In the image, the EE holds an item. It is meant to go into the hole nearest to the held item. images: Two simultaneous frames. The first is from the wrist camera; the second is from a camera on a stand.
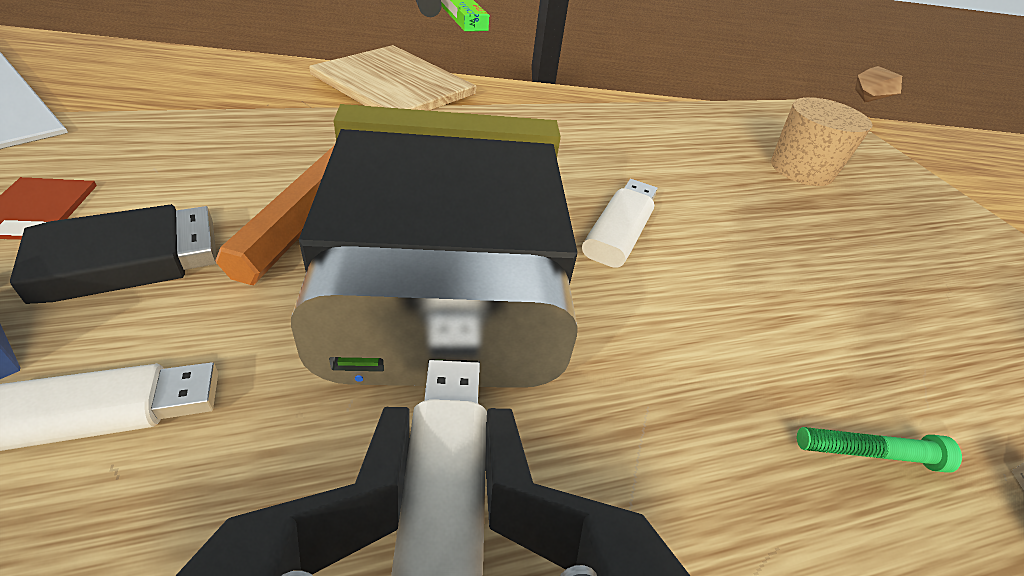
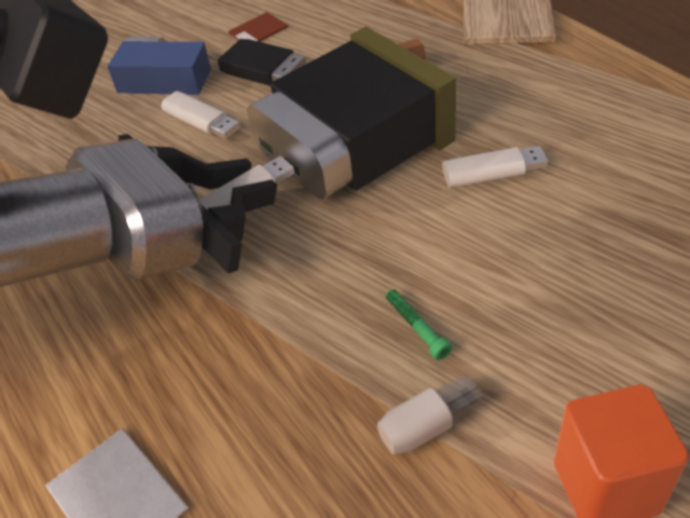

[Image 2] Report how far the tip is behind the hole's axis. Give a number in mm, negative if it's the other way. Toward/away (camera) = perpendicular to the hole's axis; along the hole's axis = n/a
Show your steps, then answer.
Image 2: tip at (287, 164), hole at (292, 166)
Image 1: tip at (454, 366), hole at (453, 366)
Let g be the gap along the axis, d the offset away from image 2's camera, and s the offset downward in image 2
s ≈ -2.1 mm
In image 2 it looks 1.3 mm out along the axis: 0.93 g + 0.37 d = 1.3
In image 1 it looks 0.1 mm across the axis (right is positive): -0.73 d + 0.68 s = 0.1
Solving: g = 2.2 mm, d = -2.1 mm
=> -2.1
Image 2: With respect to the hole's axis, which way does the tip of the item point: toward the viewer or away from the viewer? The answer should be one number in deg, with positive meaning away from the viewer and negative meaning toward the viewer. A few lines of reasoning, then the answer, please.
Tip at (287, 164)
30 mm back along its center line: (237, 194)
If it were straight, that would be at (238, 192)
The difference has a component of 1.2 px away from the viewer
At about 0.61 px/mm, that's 1.2 / 0.61 = 2.0 mm
Its rear end leans asin(2.0 / 30) = 4° that way, so its tip points toward the viewer
=> -4
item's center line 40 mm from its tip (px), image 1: (440, 541)
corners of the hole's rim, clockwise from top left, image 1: (427, 359), (480, 360), (478, 373), (427, 372)
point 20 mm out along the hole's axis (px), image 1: (451, 438)
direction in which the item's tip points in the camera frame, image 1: [-0.01, -0.72, 0.69]
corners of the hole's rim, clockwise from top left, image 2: (284, 156), (298, 168), (300, 176), (285, 164)
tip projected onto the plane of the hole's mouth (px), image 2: (291, 162)
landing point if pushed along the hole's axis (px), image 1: (454, 358)
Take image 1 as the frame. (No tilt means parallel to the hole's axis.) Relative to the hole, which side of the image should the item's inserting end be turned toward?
Left
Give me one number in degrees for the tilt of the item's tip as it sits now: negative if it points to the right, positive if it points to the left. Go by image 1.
-2°
